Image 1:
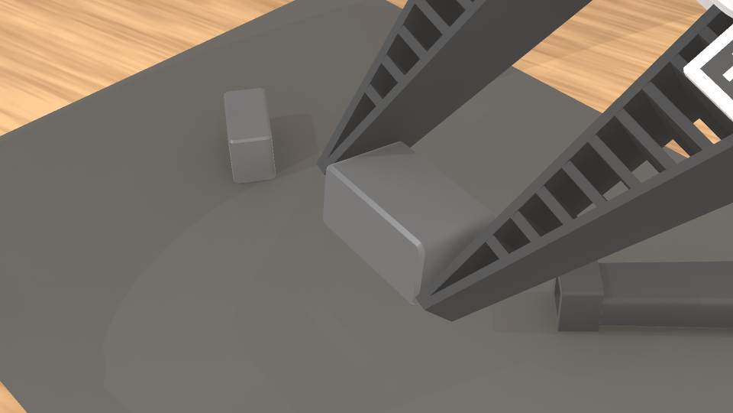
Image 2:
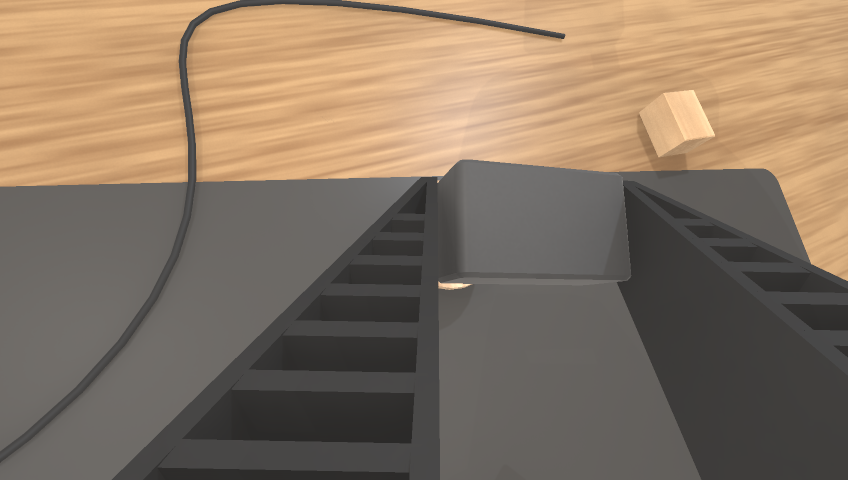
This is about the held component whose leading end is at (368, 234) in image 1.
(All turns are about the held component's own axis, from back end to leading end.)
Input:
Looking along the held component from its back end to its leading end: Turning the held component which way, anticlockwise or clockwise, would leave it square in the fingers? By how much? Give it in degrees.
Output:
15° anticlockwise
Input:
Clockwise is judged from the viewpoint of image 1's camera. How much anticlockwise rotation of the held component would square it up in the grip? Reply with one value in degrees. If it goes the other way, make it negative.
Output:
-15
